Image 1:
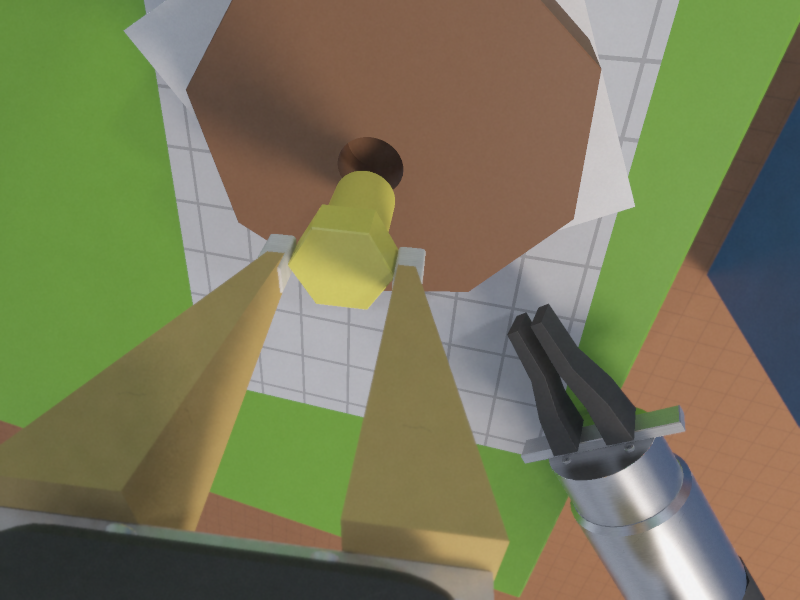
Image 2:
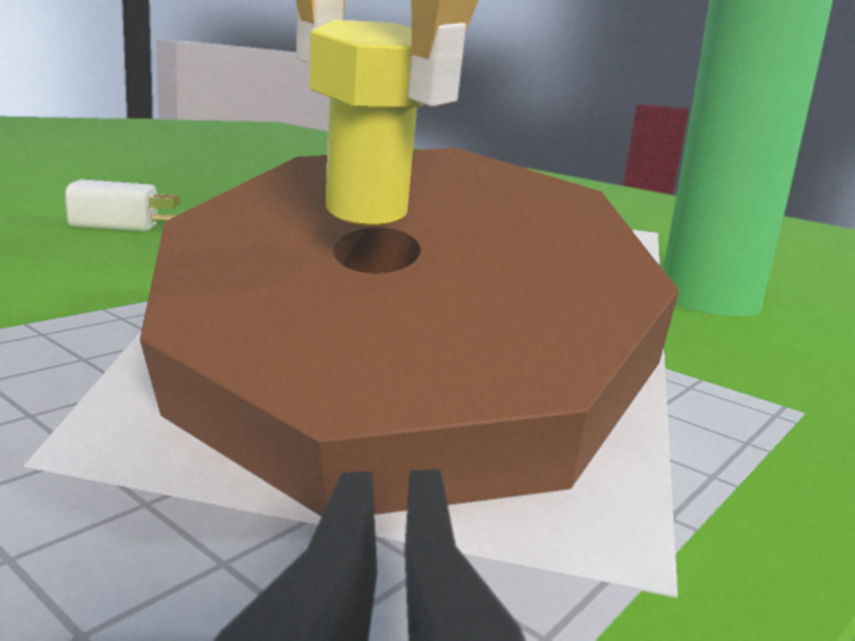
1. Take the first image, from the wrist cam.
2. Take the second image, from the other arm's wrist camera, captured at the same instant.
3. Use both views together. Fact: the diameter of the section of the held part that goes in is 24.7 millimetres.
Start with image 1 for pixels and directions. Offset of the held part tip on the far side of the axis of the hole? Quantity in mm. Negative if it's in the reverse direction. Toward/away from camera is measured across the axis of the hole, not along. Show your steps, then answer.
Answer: Image 1: leading end at (365,197), hole at (370,167)
Image 2: leading end at (366,210), hole at (377,249)
Let g be the gap along the axis, d the offset away from image 1's camera, and s the offset to the right in image 1
s ≈ 1.3 mm
In image 1 it looks 11.9 mm out along the axis: 0.54 g + 0.84 d = 11.9
In image 2 it looks 11.8 mm out along the axis: 0.85 g - 0.26 d - 0.45 s = 11.8
Solving: g = 15.8 mm, d = 4.0 mm
Final answer: 4.0

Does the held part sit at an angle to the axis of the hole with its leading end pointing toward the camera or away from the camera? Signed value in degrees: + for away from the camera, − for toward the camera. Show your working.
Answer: Leading end at (365,197)
50 mm back along its center line: (341,268)
If it were straight, that would be at (342,282)
The difference has a component of 12.5 px toward the camera
At about 2.11 px/mm, that's 12.5 / 2.11 = 5.9 mm
Its tail end leans asin(5.9 / 50) = 7° that way, so its leading end points away from the camera
Final answer: 7
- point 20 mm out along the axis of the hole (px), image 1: (362,194)
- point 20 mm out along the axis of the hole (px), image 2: (375,193)
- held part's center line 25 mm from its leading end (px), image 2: (371,130)
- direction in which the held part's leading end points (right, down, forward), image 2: [-0.10, 0.85, 0.52]
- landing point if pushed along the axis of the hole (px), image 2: (368,254)
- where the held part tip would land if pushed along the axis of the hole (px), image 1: (371,176)

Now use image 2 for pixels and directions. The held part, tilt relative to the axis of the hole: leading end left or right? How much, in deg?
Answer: left, 5°

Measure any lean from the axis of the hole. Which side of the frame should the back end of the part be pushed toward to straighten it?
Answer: Left

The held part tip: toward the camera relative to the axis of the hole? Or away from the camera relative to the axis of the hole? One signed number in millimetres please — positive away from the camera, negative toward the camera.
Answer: -3.1

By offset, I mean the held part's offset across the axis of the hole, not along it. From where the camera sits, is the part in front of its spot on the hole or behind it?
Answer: in front
